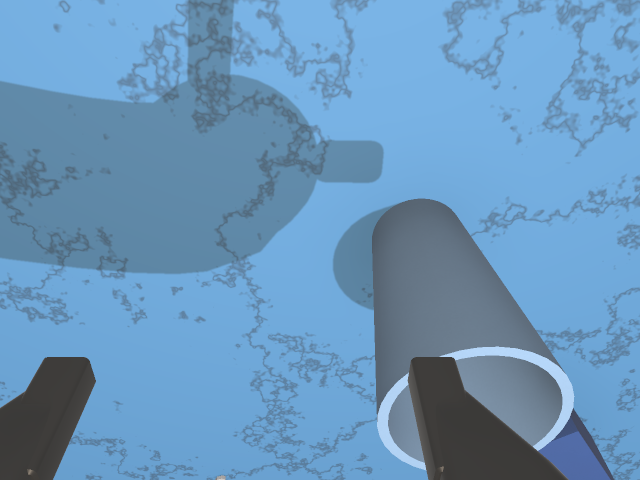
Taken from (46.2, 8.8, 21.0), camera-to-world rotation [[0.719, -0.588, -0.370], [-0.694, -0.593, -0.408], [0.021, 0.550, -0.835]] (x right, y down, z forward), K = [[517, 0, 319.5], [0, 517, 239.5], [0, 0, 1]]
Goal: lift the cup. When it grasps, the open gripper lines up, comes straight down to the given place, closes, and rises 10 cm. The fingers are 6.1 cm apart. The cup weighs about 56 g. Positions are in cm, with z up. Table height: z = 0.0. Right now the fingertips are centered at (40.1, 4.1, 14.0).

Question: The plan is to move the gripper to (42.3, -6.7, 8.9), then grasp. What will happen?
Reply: It's held firmly, and lifts cleanly.

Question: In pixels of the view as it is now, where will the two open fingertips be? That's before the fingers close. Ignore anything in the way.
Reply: (454, 379) and (628, 379)

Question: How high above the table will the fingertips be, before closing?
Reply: 8.9 cm
